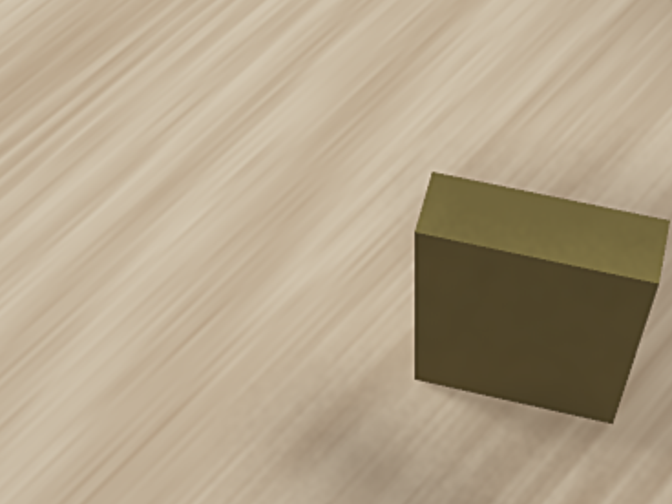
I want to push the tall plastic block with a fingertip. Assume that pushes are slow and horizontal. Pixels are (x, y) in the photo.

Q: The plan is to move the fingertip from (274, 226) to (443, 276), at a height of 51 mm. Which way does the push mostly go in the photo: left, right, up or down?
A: right

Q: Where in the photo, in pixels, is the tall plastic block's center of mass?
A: (529, 307)

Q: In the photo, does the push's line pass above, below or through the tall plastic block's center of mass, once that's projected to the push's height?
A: Through it

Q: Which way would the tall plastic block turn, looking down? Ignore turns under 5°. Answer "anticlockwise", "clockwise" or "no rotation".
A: no rotation
